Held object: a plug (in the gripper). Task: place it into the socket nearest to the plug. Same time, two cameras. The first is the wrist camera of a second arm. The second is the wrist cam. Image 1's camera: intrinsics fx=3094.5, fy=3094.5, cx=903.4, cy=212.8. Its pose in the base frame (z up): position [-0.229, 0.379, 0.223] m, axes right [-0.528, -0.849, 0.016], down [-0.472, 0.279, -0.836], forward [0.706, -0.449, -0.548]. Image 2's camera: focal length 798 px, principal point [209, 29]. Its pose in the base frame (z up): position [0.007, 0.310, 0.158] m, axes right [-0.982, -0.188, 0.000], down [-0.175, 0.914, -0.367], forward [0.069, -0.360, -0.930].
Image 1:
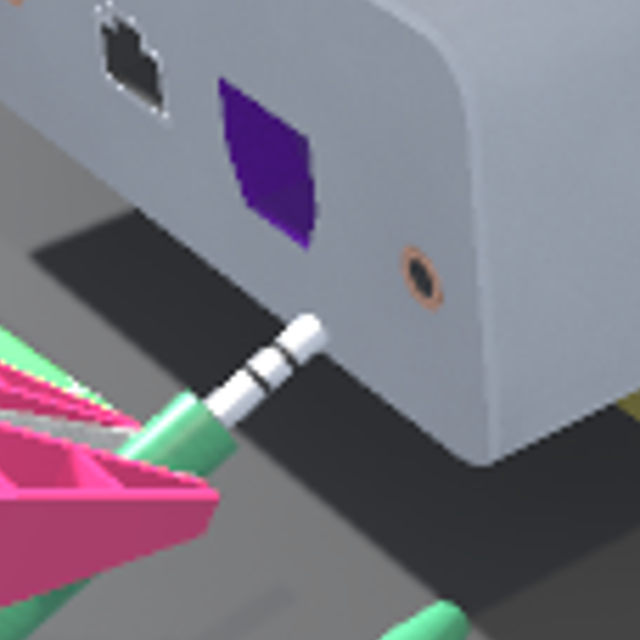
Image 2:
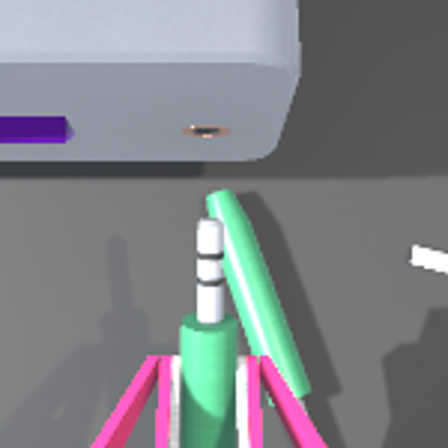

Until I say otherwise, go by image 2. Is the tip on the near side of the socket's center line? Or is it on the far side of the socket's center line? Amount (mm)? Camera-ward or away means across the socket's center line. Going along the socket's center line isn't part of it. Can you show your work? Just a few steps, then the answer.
Image 2: tip at [210, 219], socket at [206, 131]
Image 1: tip at [320, 324], socket at [421, 278]
Let g be the gap along the axis, d the offset away from image 2's camera, and s the offset to the right in image 2
s ≈ 0.6 mm
In image 2 it looks 11.9 mm out along the axis: 0.97 g + 0.25 d = 11.9
In image 1 it looks 0.0 mm across the axis (down is positive): 0.78 d + 0.63 s = 0.0
Solving: g = 12.4 mm, d = -0.5 mm
Answer: 0.5 mm to the near side
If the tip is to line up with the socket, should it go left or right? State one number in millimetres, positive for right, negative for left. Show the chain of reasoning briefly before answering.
Tip at [210, 219], socket at [206, 131]
Gap along the axis ≈ 12.4 mm
Pushed straight in, it lands at [210, 130]
Its miss has a component of 4.0 px right
Scale that way ≈ 7.04 px/mm
Offset = 4.0 / 7.04 = 0.6 mm
Answer: -0.6
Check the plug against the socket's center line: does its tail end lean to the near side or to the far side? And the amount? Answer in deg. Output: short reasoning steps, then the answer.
If it were straight, the plug would be seen about 82° from end-on
It's seen about 105° from end-on
Its tail end leans 105 - 82 = 23° to the far side, so its tip points to the near side
Answer: 23° to the far side
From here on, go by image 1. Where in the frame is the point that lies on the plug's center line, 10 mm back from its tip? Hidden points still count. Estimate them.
[243, 392]
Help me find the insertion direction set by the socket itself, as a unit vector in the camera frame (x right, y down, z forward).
[0.73, -0.36, 0.57]
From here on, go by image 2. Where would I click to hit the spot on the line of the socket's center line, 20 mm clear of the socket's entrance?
[206, 278]
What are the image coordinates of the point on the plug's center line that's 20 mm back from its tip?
[209, 364]
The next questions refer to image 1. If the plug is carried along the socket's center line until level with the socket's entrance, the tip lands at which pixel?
[424, 277]
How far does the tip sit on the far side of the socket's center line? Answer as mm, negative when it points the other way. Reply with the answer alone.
-0.7
